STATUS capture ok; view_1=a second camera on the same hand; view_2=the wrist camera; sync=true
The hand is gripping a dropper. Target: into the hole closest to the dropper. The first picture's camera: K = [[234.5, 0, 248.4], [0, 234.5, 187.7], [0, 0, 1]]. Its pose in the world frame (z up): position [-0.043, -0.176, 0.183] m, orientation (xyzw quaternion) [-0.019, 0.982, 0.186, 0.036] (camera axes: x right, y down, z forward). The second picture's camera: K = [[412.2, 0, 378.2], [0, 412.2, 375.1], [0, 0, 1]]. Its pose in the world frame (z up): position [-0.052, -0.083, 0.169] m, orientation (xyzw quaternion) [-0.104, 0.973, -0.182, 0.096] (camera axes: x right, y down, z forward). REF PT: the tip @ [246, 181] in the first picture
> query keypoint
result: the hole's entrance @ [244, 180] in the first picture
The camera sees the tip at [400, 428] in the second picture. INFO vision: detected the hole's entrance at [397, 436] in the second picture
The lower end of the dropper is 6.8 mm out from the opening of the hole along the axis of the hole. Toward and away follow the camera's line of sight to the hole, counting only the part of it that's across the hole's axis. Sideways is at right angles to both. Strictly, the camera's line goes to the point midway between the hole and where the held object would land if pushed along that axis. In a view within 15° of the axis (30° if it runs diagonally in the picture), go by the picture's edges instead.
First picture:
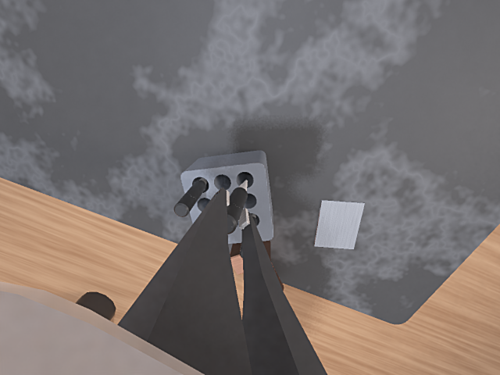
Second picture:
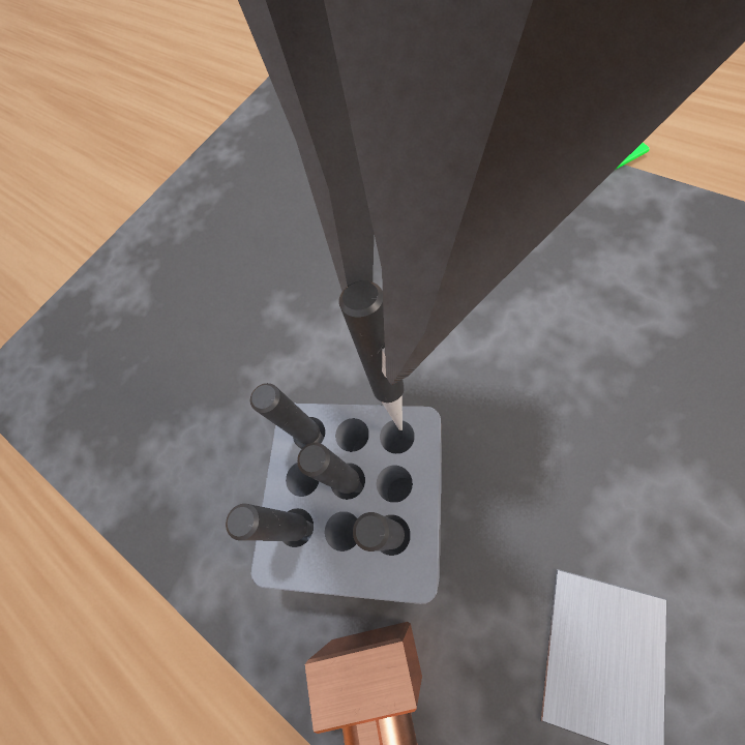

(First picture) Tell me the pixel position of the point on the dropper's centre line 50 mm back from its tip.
[235, 203]
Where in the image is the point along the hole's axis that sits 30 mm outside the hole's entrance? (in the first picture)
[240, 195]
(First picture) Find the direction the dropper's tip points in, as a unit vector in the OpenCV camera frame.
[0.11, -0.27, 0.96]
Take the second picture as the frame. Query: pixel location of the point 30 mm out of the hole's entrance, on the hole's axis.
[386, 413]
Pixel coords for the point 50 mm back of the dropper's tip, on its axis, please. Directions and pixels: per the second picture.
[380, 361]
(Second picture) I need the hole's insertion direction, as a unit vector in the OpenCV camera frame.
[0.15, 0.37, 0.92]
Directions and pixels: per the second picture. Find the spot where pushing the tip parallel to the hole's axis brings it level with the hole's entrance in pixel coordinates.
[402, 433]
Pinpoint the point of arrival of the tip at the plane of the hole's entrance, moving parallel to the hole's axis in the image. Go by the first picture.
[247, 178]
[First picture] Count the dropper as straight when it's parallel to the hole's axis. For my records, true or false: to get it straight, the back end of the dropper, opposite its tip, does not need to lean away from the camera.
False
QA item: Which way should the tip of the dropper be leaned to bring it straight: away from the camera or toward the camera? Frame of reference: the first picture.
The tip should be leaned 5° toward the camera.
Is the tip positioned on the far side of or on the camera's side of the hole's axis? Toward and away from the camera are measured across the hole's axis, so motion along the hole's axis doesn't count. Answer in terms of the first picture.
Camera's side
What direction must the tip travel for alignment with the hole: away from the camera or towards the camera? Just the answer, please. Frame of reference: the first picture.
Away
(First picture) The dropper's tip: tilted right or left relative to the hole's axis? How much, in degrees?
Right, 3 degrees
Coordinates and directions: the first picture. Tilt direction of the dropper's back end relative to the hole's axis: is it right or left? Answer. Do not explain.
Left
